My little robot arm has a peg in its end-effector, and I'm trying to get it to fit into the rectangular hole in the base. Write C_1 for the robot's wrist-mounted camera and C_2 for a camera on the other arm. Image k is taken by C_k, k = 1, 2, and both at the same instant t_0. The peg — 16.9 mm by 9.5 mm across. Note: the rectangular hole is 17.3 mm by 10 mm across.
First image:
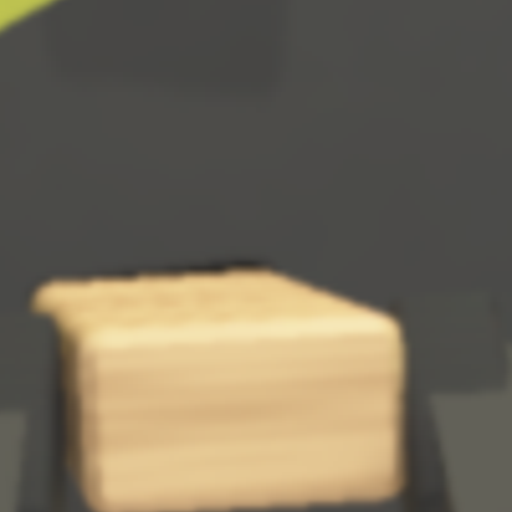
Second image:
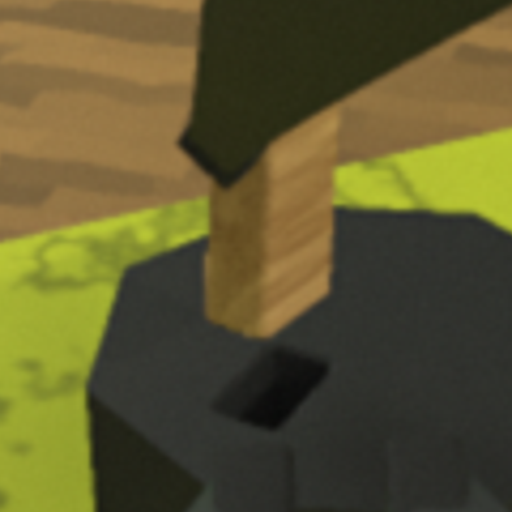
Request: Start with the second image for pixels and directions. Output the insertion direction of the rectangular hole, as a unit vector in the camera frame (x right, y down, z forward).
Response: [0.00, 0.84, 0.55]
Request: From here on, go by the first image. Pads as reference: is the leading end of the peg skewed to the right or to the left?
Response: Left
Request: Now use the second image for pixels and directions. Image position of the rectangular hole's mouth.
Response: (274,385)
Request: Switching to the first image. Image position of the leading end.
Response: (160,349)
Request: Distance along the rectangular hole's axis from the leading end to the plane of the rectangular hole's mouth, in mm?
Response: 12.1 mm
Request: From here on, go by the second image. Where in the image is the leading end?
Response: (268,308)
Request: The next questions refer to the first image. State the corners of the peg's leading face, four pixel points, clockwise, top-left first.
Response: (44,296), (269,283), (275,401), (50,415)
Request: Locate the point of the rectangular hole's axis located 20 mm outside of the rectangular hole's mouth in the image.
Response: (166,377)
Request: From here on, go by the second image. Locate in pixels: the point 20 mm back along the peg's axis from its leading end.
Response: (274,168)
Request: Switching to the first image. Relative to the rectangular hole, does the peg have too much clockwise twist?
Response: Yes.
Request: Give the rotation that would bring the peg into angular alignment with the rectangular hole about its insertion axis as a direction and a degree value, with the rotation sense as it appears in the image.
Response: anticlockwise 4 deg
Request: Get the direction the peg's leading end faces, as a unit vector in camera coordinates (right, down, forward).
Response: [-0.11, 0.00, 0.99]
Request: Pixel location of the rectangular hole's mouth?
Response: (157,341)
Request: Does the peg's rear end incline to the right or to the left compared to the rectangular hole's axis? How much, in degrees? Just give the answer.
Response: Right, 5°
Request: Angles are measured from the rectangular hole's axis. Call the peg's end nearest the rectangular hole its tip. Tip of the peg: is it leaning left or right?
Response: Left.
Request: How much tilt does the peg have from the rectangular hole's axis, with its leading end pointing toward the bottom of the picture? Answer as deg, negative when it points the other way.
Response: 1
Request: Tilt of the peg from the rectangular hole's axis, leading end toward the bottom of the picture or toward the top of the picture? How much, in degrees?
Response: Down, 1°
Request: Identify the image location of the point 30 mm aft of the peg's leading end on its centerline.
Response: (228,402)
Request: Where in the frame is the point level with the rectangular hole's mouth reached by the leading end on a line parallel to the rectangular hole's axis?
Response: (155,329)
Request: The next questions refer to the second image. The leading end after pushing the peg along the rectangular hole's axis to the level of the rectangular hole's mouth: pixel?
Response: (268,383)
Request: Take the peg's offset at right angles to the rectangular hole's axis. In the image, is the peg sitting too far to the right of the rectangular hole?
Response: No
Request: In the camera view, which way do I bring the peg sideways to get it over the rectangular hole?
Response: To the right
